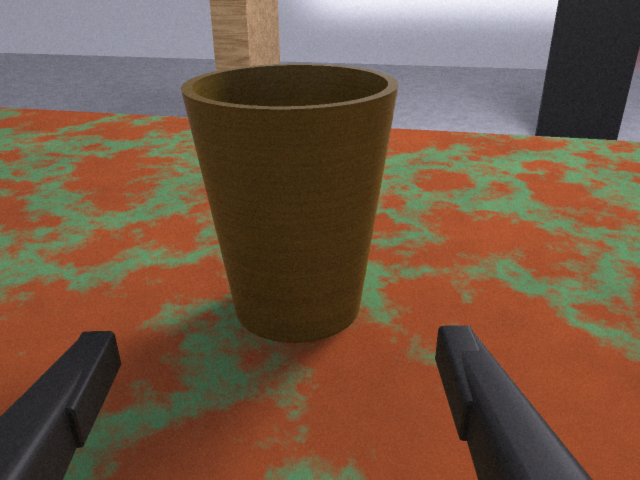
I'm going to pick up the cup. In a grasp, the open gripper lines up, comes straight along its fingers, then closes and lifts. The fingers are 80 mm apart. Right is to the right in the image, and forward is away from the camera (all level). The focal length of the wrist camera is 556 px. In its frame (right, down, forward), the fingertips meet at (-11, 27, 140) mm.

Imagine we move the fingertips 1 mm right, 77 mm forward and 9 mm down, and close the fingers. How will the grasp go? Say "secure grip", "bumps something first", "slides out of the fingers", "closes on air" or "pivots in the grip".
secure grip

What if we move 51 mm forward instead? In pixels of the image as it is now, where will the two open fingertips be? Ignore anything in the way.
(167, 251) and (407, 248)

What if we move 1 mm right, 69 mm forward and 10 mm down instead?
(185, 251) and (401, 248)

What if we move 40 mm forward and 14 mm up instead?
(153, 226) and (415, 223)
